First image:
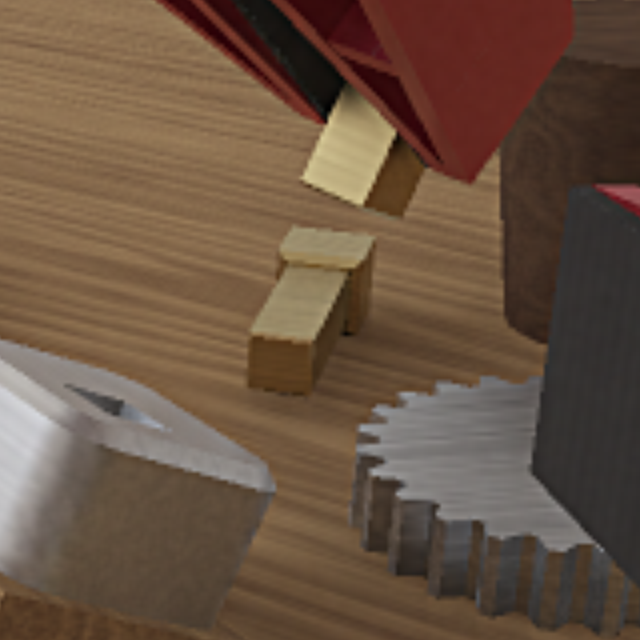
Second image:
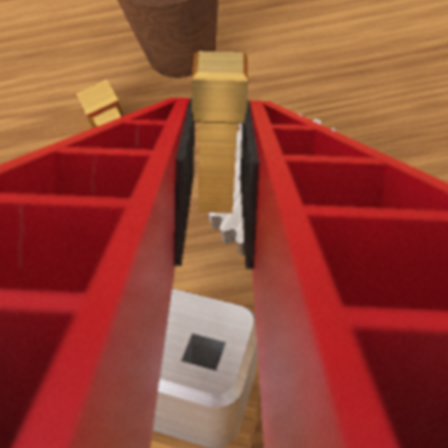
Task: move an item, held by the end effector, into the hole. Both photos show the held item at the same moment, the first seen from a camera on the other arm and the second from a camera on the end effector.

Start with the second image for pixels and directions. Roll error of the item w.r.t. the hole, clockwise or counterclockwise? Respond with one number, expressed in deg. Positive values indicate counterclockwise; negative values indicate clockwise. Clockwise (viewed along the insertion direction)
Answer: 15
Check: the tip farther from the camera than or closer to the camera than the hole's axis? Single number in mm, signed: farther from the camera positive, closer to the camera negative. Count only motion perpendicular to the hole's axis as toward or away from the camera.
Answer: 20
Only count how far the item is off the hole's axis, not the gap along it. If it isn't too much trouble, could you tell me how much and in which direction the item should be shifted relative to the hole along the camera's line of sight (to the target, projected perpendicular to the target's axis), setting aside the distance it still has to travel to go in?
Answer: 20 mm toward the camera
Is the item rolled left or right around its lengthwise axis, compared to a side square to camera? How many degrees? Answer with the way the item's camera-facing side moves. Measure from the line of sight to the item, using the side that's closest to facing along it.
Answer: 0°
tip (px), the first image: x=349, y=203
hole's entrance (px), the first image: x=116, y=407
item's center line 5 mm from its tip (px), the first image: x=370, y=157
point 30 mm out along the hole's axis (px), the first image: x=244, y=123
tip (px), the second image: x=215, y=203
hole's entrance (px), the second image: x=203, y=351
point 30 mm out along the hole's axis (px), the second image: x=206, y=252
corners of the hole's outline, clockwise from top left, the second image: x=191, y=332, x=226, y=342, x=216, y=371, x=180, y=361
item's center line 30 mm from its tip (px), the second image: x=219, y=86
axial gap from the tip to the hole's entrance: 26 mm
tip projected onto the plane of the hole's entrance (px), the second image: x=212, y=285
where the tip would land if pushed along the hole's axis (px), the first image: x=241, y=436
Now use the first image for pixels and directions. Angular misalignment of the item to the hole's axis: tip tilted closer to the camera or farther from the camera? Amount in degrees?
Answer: 0°
